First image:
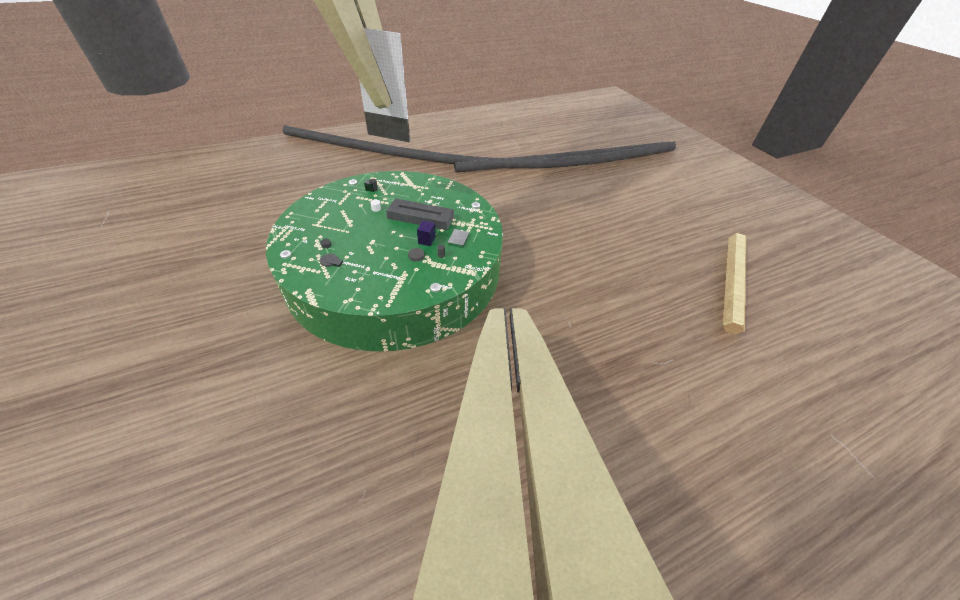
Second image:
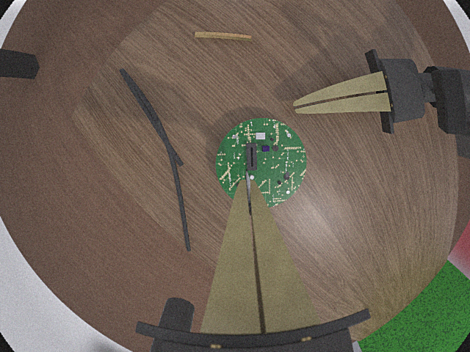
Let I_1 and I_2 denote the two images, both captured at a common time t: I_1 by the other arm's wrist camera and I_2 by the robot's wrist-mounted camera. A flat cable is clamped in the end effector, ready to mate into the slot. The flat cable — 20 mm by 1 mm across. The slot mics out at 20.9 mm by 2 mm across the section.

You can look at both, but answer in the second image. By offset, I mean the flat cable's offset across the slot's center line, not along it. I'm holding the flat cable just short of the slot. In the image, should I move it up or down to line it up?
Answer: up

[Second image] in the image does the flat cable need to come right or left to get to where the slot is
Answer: right

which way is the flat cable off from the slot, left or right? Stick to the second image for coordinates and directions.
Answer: left

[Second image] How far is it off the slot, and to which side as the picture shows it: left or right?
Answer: 7.9 mm to the left
